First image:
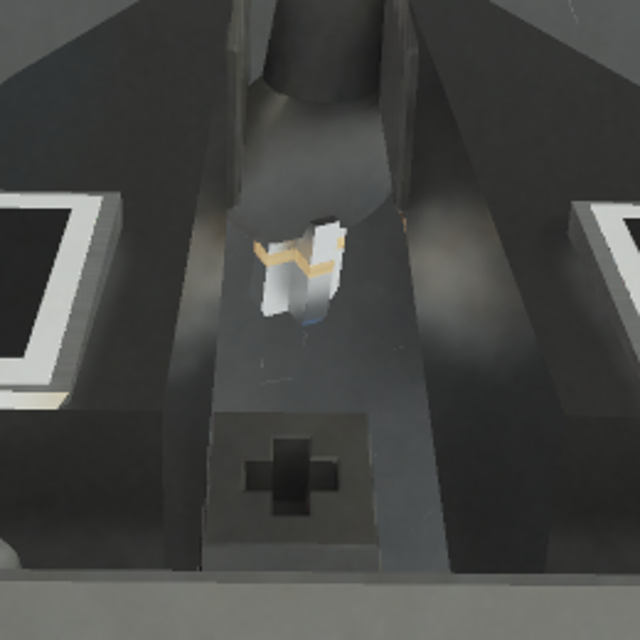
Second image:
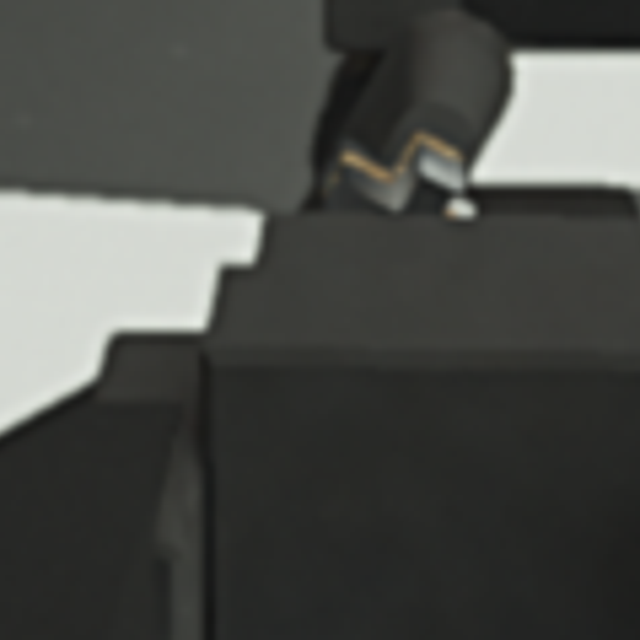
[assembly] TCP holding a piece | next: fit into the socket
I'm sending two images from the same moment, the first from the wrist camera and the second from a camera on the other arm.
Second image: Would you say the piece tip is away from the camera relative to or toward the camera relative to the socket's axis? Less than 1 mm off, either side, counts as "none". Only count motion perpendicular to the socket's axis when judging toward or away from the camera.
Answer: none
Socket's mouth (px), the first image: (291, 473)

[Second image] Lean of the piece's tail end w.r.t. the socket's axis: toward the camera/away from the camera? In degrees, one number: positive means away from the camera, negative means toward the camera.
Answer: +5

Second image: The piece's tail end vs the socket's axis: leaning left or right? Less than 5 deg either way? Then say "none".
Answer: none

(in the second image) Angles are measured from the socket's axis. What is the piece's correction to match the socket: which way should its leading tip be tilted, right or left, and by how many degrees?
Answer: Left, 2 degrees
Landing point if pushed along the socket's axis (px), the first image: (287, 458)
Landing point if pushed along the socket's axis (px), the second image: (407, 382)

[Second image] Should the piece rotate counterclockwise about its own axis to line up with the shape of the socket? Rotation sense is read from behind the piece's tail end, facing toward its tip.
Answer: No
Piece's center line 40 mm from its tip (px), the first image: (329, 10)
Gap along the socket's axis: 26 mm
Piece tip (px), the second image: (406, 240)

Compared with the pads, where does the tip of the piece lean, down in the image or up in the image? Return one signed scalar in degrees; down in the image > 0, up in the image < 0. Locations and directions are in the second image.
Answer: -5
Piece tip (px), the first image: (292, 300)
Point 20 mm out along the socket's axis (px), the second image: (443, 276)

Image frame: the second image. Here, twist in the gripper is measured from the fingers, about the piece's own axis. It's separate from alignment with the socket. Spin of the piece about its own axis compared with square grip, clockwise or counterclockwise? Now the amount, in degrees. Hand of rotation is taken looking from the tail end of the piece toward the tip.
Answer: Counterclockwise, 29 deg
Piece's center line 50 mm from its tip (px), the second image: (382, 103)
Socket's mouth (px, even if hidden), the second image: (449, 390)

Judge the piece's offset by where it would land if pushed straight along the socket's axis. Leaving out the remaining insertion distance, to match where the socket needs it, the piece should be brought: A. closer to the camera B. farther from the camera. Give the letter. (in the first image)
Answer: A

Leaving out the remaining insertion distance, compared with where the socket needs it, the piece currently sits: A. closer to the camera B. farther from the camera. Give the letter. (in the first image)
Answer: B
